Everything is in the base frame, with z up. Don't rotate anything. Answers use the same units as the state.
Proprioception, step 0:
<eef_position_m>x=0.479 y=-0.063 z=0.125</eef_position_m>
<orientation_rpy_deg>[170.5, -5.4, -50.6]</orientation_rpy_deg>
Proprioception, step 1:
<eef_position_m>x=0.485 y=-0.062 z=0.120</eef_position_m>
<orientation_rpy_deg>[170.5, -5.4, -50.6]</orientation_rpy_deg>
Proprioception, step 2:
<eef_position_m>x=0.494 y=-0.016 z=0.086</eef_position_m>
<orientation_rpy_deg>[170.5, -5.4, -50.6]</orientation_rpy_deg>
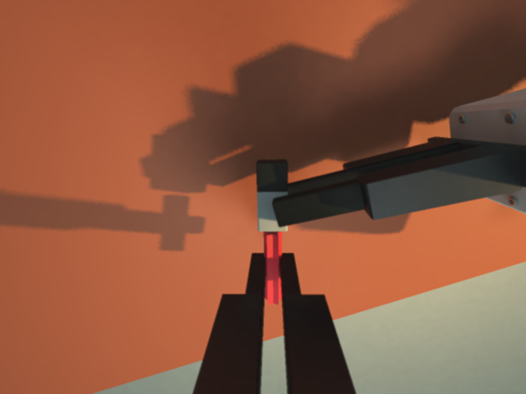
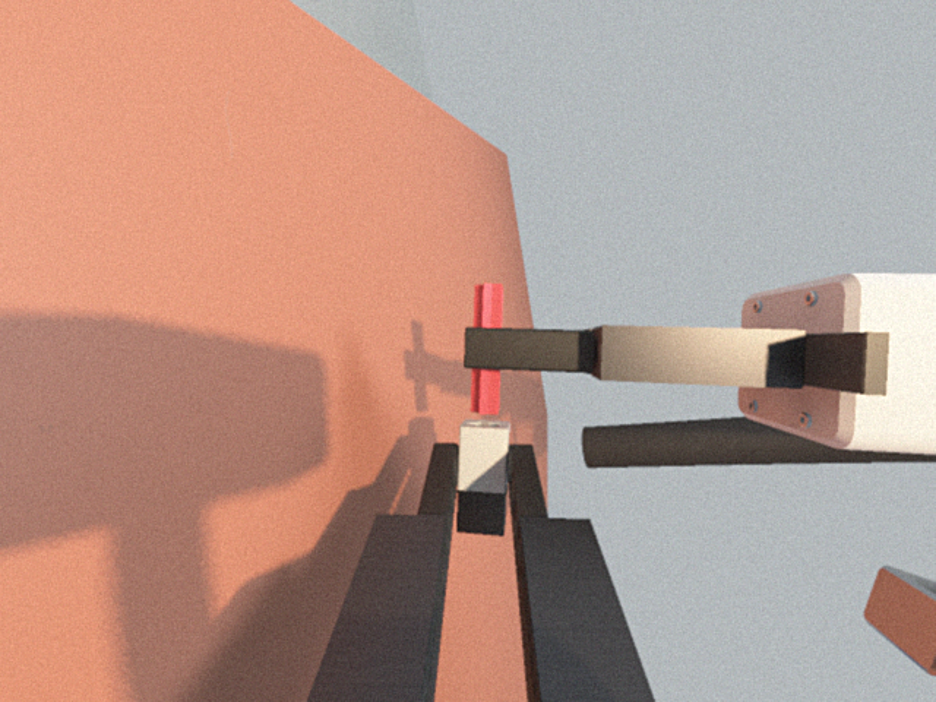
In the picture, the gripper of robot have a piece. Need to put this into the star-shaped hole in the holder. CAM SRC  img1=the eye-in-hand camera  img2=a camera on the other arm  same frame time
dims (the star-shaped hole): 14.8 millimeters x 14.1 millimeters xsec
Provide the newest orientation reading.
[170.5, -5.4, -50.6]
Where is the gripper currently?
x=0.494 y=-0.016 z=0.086
